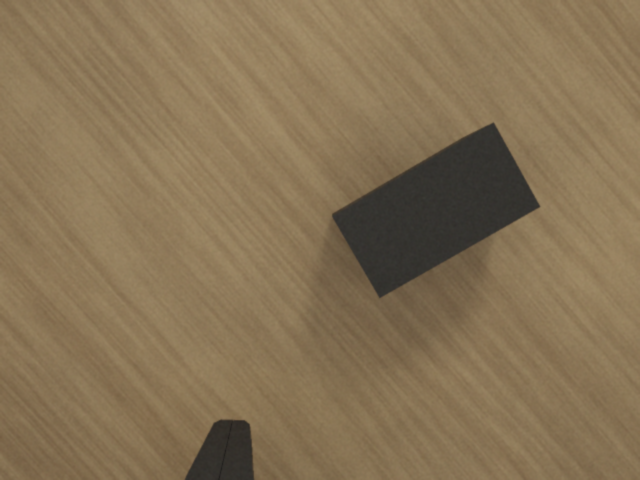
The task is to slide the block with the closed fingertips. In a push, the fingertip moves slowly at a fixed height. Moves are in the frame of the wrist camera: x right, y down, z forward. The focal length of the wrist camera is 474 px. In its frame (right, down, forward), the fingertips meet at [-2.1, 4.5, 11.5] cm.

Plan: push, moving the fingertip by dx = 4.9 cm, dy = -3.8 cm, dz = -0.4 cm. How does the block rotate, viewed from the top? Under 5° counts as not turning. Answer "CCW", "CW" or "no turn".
no turn

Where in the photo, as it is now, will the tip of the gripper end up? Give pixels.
[438, 271]

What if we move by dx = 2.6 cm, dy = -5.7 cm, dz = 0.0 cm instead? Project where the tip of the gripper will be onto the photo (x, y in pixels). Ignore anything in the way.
[340, 191]

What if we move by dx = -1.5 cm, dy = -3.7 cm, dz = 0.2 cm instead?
[175, 271]
